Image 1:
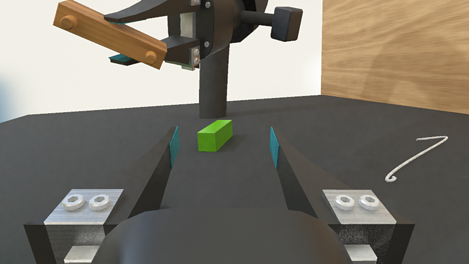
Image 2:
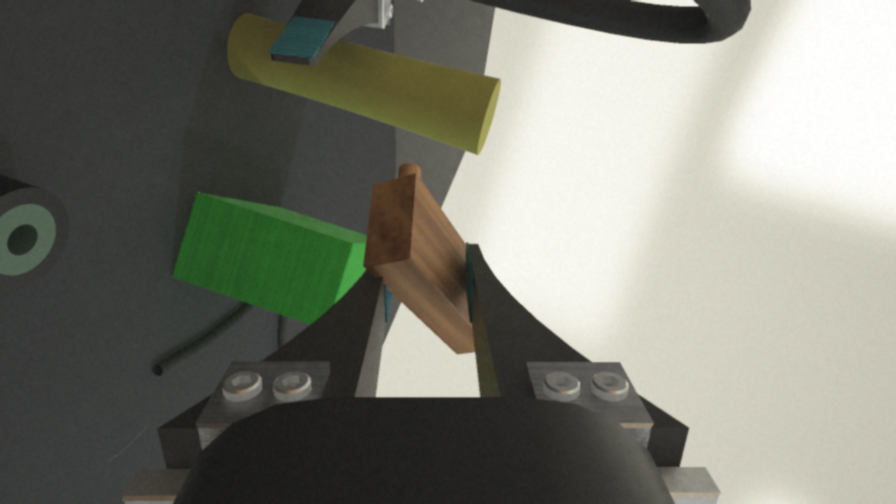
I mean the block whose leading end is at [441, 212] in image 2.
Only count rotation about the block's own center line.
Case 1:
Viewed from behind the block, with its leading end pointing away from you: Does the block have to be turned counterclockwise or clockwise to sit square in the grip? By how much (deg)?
24.5° clockwise
